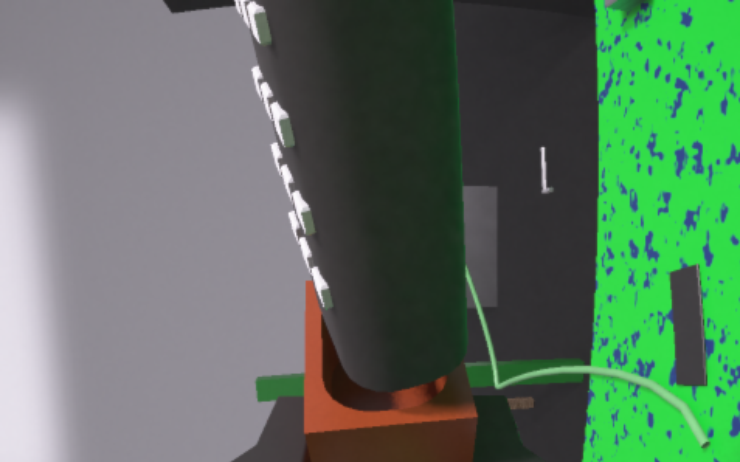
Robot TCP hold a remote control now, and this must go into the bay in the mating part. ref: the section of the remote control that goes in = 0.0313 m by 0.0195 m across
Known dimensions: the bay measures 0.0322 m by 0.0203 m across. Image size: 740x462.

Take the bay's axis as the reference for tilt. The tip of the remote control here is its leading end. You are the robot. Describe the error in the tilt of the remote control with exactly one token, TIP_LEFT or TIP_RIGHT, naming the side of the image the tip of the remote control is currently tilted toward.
TIP_RIGHT
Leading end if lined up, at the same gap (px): (379,315)

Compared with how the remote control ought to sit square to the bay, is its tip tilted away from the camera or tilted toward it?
Away from the camera

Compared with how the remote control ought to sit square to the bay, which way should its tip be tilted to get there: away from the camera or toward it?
Toward it

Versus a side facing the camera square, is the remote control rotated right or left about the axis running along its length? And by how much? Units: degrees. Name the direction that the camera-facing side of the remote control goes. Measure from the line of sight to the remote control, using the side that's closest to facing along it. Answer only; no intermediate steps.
Right, 12°
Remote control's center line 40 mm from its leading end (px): (352,88)
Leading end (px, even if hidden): (389,321)
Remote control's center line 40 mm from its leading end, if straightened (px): (377,82)
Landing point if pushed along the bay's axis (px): (390,345)
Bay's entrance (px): (381,339)

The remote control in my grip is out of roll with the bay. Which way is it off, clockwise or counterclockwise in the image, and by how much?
Counterclockwise, by 13°.

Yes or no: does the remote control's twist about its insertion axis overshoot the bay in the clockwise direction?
No
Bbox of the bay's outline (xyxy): [321, 282, 447, 411]

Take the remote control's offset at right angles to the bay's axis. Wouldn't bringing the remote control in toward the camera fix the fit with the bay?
No

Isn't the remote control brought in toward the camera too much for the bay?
Yes
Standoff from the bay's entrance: 5.4 mm
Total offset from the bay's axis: 2.2 mm
